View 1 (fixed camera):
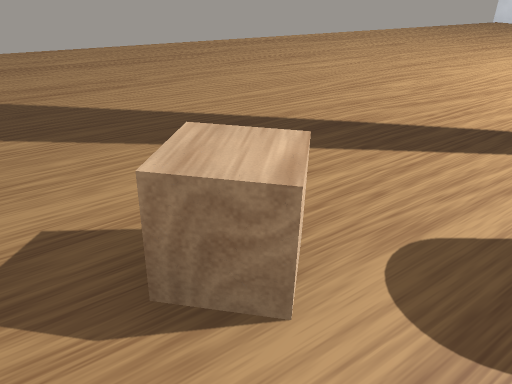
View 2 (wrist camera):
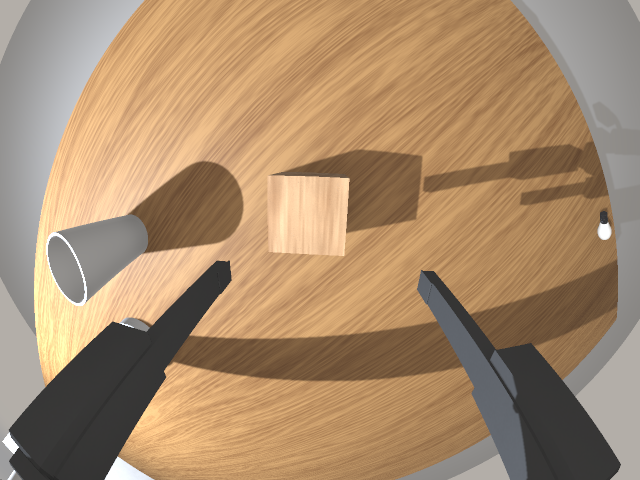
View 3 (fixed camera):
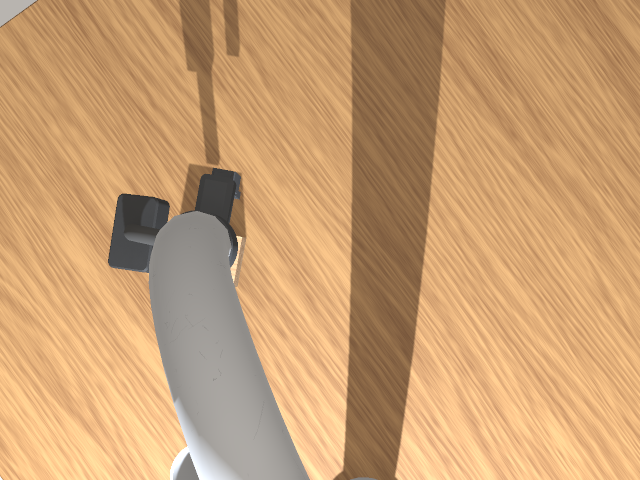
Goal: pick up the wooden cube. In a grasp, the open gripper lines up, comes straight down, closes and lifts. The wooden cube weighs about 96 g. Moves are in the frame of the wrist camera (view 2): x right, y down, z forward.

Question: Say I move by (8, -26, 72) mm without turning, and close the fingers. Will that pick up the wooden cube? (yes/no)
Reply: yes

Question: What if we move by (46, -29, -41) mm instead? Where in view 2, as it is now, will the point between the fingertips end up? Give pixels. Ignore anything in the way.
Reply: (454, 210)

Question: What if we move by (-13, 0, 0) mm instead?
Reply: (299, 276)

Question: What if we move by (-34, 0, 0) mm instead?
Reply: (257, 276)

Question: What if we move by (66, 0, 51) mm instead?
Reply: (413, 264)
